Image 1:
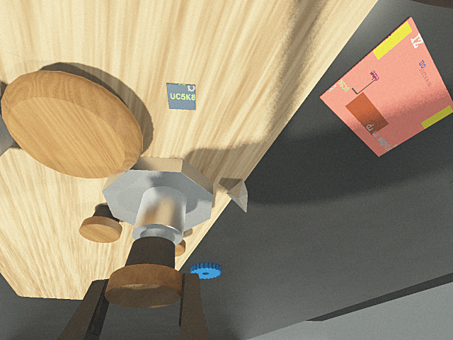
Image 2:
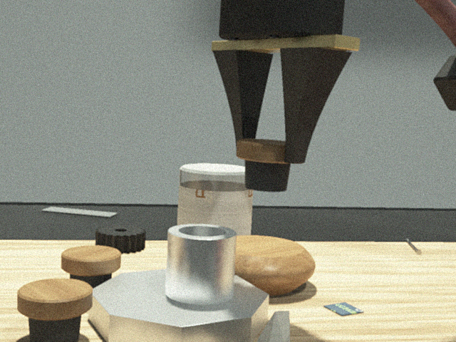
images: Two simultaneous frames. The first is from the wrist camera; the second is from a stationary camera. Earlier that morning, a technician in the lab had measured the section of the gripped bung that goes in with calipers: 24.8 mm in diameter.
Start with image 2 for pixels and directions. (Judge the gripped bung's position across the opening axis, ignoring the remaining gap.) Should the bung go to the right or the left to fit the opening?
It should go to the left.
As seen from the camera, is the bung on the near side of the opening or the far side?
far
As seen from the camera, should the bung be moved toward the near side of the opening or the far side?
near
